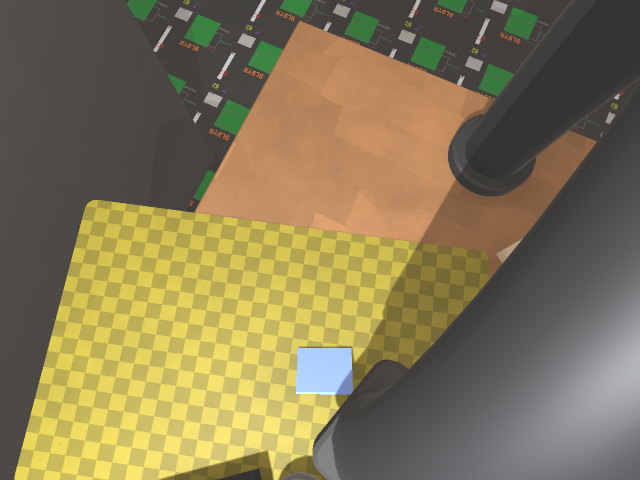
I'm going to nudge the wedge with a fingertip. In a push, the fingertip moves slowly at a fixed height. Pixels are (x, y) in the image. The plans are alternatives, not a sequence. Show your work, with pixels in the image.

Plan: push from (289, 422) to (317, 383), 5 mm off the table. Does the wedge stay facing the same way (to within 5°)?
Center of mass: (324, 375)
Looking along the push, its line passes 1 mm left of the center of mass.
The fingertip meets that side 37° from head-on, so it slides along it, and the force ends up left of the center of mass.
That turns it clockwise.
Answer: No

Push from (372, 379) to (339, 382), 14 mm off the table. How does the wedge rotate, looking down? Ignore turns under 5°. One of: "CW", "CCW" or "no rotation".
Center of mass: (324, 375)
Looking along the push, its line passes 7 mm left of the center of mass.
Pushing on the left turns it clockwise.
Answer: CW

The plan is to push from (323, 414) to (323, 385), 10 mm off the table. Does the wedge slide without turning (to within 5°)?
Center of mass: (324, 375)
Looking along the push, its line passes 1 mm left of the center of mass.
That leaves almost no lever to turn it.
Answer: Yes.
